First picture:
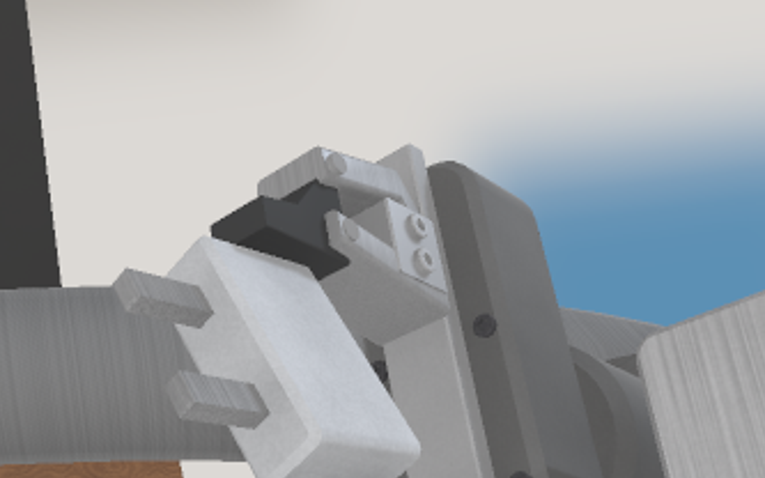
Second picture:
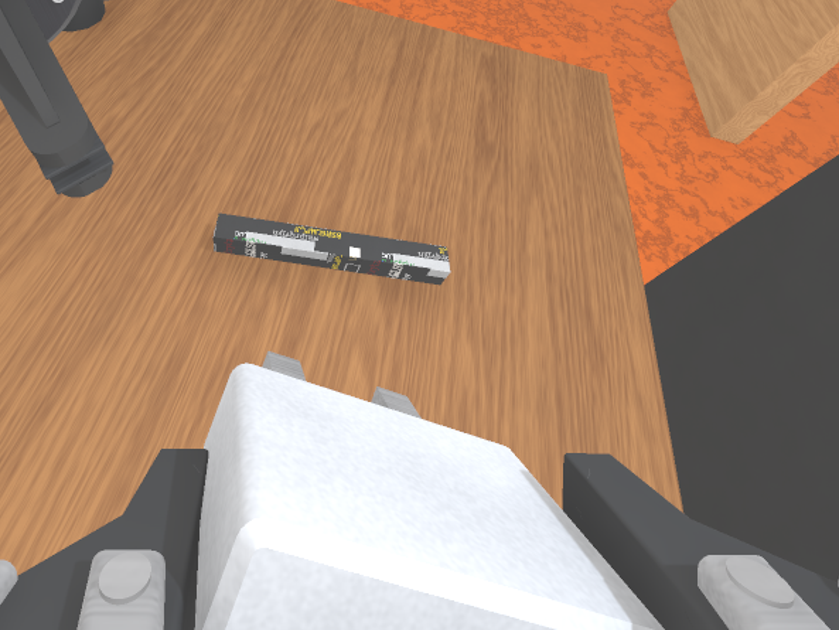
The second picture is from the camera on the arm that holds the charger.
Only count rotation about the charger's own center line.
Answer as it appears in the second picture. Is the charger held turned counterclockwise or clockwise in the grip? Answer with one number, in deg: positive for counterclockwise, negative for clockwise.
-19.5
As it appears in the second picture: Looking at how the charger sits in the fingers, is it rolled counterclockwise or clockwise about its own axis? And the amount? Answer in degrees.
clockwise, 19.5°
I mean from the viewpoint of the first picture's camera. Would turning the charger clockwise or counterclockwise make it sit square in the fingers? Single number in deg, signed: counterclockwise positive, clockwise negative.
-19.5
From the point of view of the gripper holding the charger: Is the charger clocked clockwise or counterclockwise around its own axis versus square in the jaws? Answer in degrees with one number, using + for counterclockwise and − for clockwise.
-19.5
